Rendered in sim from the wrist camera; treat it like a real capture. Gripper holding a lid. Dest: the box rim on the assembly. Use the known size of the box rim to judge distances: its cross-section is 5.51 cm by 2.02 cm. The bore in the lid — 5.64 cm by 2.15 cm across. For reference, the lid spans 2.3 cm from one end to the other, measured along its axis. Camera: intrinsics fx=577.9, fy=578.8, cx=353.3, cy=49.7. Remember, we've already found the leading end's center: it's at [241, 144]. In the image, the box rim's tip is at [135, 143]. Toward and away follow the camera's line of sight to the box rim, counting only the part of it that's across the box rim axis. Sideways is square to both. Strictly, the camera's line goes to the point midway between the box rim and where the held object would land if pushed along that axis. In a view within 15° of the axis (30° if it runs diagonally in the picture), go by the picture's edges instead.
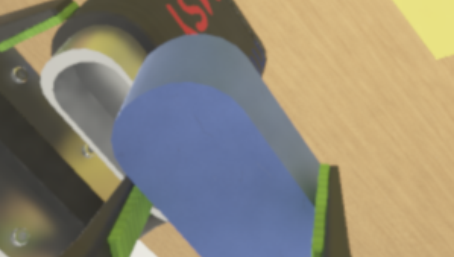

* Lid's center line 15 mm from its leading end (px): [238, 183]
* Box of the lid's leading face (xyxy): [138, 33, 331, 235]
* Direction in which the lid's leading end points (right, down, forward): [-0.12, -0.42, 0.90]
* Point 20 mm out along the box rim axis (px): [105, 201]
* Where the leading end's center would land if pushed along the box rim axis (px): [243, 139]
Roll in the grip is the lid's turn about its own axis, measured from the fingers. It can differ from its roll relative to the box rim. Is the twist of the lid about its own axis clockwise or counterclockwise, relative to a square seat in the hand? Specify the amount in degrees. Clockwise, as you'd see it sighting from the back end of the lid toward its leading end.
30° counterclockwise
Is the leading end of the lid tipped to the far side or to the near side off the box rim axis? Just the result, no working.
Far side
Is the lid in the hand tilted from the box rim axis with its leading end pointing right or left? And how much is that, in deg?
4° left
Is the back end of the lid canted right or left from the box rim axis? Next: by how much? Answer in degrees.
4° right
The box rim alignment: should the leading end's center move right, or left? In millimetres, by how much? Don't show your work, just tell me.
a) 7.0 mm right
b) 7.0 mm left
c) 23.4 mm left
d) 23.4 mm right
c
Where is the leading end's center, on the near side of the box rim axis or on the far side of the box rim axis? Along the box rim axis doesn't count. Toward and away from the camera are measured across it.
Near side
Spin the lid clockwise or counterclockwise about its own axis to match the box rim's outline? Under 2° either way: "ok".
ok
